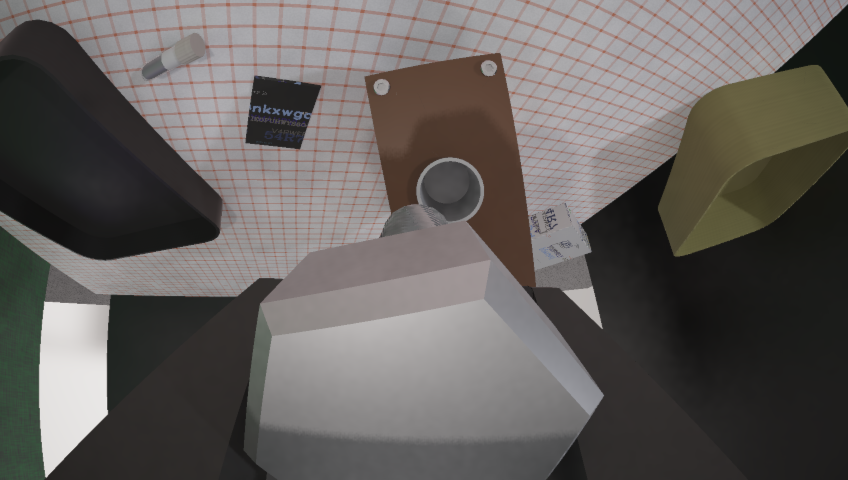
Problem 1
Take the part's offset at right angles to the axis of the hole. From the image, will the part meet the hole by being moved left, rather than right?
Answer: No

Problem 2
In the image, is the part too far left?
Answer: Yes

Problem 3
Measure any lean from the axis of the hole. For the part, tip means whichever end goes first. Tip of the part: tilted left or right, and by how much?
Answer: Left by 3°

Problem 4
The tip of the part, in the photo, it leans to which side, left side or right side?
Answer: left

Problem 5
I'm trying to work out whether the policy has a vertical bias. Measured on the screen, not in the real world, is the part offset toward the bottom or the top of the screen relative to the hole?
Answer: Bottom

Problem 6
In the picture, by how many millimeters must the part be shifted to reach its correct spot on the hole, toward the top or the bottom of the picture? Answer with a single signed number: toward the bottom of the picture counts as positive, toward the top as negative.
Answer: -10 mm

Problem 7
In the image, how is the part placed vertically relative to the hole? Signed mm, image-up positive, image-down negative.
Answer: -10 mm
